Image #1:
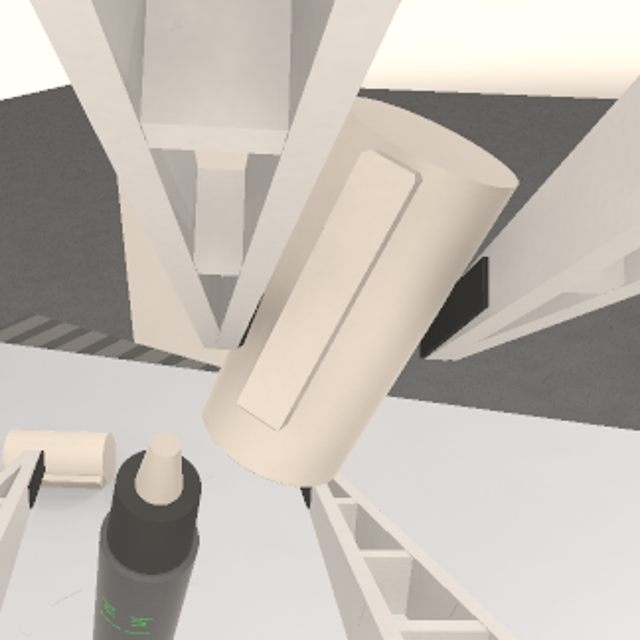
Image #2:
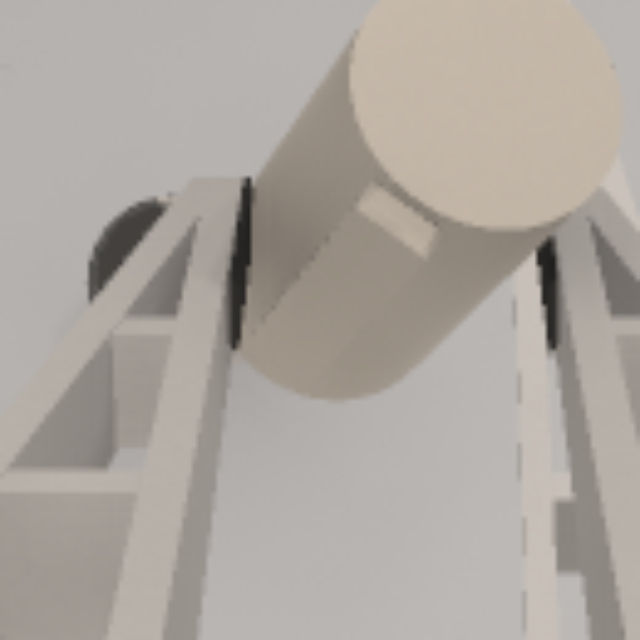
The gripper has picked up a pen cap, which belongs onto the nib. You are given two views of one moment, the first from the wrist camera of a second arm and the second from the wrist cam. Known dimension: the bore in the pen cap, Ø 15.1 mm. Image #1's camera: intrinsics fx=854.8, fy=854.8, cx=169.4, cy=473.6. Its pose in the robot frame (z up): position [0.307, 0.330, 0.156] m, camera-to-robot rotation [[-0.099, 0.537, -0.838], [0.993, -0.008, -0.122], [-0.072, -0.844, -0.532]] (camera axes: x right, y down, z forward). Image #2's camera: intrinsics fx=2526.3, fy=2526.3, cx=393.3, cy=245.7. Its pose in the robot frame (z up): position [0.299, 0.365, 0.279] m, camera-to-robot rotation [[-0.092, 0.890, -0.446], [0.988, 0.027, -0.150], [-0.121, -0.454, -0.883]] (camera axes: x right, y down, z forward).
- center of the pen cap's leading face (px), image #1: (271, 436)
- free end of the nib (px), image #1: (165, 444)
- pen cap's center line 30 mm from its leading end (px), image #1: (388, 221)
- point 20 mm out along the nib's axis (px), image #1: (183, 342)
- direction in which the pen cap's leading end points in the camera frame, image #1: [-0.34, 0.73, 0.59]
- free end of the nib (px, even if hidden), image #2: (164, 272)
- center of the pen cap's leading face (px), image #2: (326, 287)
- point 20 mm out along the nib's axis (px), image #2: (156, 262)
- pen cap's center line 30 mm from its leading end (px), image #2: (446, 144)
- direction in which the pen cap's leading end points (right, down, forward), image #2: [-0.30, 0.34, 0.89]
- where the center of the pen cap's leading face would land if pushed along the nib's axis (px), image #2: (324, 288)
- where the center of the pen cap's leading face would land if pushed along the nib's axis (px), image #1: (262, 460)
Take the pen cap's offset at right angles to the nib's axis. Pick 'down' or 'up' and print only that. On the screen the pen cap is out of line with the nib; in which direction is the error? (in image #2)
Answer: down
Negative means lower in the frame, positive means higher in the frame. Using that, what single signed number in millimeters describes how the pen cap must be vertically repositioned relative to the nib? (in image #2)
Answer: +1.3 mm
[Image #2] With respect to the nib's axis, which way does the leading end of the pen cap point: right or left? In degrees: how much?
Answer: left, 14°
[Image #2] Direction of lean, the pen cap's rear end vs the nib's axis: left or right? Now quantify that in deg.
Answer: right, 14°
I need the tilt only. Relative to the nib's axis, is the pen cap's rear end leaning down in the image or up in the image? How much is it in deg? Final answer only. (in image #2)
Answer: up, 17°
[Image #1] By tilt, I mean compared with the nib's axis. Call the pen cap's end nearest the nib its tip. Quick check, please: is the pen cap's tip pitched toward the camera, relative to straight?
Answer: Yes
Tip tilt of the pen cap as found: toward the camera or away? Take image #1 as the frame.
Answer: As found, the tip is tilted 20° toward the camera.
